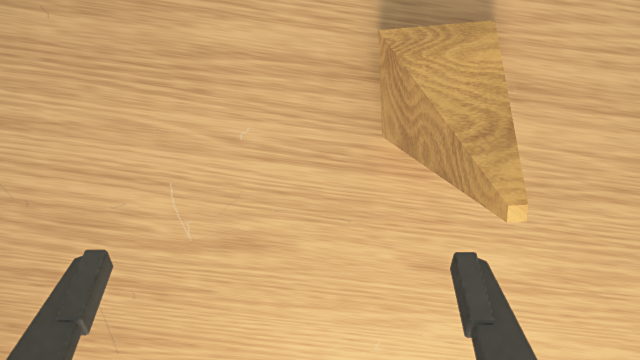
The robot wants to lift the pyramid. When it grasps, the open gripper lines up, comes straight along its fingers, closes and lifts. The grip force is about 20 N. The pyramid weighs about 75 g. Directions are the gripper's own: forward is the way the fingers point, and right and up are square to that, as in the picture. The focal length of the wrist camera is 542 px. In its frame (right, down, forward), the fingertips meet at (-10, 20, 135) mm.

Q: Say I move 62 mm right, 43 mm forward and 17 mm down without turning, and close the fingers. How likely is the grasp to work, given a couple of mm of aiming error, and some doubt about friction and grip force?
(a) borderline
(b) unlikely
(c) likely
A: c

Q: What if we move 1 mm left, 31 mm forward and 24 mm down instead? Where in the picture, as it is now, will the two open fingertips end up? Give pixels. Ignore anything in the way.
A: (154, 230) and (417, 232)

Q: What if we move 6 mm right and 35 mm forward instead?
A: (164, 166) and (450, 167)
